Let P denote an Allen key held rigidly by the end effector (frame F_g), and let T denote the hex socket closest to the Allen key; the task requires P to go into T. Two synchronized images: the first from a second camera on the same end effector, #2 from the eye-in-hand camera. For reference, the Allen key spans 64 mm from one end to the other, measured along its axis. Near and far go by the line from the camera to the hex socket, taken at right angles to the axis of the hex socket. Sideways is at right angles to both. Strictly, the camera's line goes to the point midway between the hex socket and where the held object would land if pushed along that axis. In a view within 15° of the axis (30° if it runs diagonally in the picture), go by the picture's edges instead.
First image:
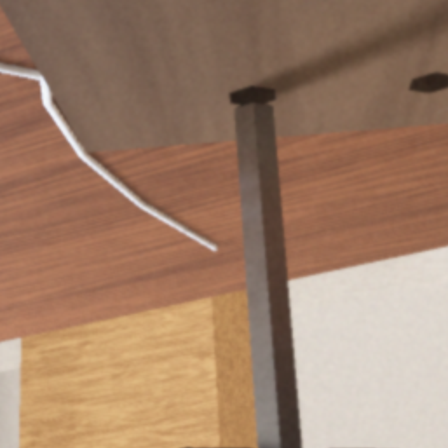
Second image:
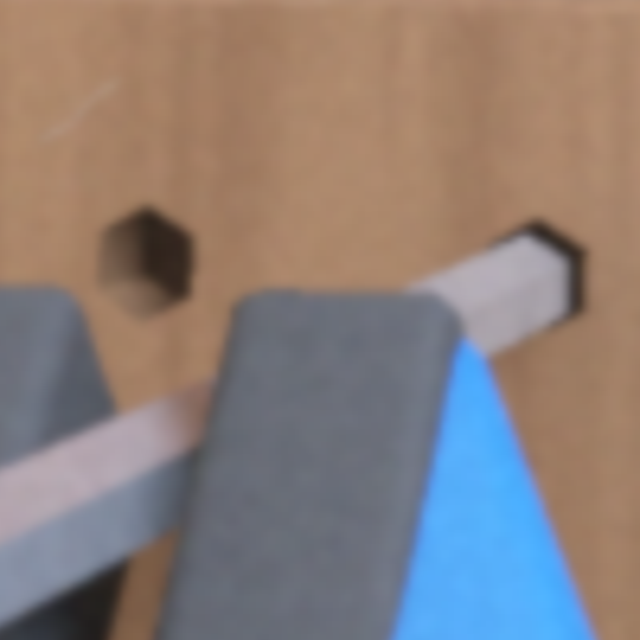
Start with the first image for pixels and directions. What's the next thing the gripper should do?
It's lined up and straight, so slide it straight in.
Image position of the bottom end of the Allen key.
(253, 109)
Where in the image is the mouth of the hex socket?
(252, 96)
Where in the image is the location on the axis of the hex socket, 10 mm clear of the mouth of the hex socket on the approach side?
(260, 198)
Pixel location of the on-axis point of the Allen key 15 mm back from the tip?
(266, 267)
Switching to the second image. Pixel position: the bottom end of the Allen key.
(526, 285)
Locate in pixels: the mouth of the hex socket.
(536, 278)
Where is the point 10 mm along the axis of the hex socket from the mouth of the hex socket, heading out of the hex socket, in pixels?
(460, 316)
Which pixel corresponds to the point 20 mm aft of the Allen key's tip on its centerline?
(357, 369)
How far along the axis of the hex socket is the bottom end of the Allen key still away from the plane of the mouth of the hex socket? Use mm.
1 mm
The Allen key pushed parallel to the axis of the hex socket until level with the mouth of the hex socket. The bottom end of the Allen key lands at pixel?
(535, 280)
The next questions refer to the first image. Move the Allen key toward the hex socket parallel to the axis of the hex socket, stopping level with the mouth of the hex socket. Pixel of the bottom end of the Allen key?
(252, 96)
